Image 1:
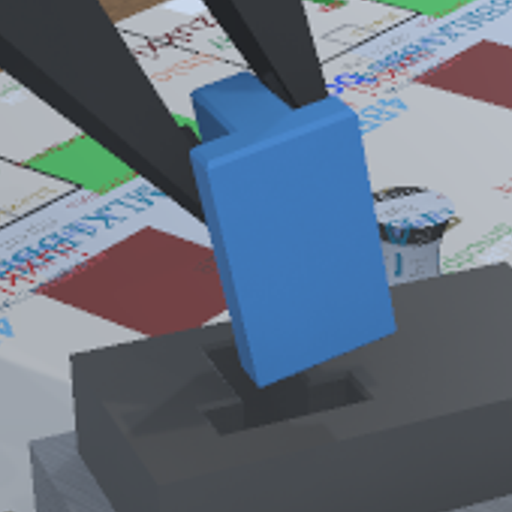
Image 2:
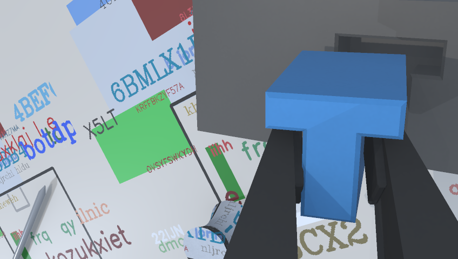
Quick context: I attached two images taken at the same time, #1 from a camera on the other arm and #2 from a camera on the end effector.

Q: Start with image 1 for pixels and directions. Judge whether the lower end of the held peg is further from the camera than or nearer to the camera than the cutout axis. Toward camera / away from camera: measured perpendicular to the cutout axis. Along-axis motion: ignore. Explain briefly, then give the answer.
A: Image 1: tip at (298, 328), cutout at (264, 376)
Image 2: tip at (349, 100), cutout at (384, 89)
Let g be the gap along the axis, d the offset away from image 1's camera, and s the offset to the right in image 1
s ≈ 5.7 mm
In image 1 it looks 8.0 mm out along the axis: 0.85 g + 0.52 d - 0.01 s = 8.0
In image 2 it looks 7.6 mm out along the axis: 0.32 g + 0.92 d + 0.23 s = 7.6
Solving: g = 6.7 mm, d = 4.5 mm
Answer: further

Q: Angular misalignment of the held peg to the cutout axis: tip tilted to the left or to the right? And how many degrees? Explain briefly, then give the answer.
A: Tip at (298, 328)
30 mm back along its center line: (264, 173)
If it were straight, that would be at (297, 164)
The difference has a component of 33.7 px to the left
At about 6.31 px/mm, that's 33.7 / 6.31 = 5.3 mm
Its rear end leans asin(5.3 / 30) = 10° that way, so its tip points to the right
Answer: 10° right

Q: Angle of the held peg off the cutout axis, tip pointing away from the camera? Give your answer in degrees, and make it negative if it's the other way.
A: 4
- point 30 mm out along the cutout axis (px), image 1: (262, 215)
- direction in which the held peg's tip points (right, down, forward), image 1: [0.15, 0.77, 0.63]
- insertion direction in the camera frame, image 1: [-0.03, 0.82, 0.57]
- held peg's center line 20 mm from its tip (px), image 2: (341, 124)
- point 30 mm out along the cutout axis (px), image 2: (351, 123)
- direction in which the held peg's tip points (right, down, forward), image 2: [0.29, -0.33, 0.90]
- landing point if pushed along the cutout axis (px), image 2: (357, 93)
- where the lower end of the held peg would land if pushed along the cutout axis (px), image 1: (298, 362)

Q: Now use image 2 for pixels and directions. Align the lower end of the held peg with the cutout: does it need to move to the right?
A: yes

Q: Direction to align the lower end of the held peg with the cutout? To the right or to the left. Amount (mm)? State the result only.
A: 7.0 mm right

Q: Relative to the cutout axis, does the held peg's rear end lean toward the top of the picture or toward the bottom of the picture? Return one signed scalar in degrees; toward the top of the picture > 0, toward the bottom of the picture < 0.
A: 0
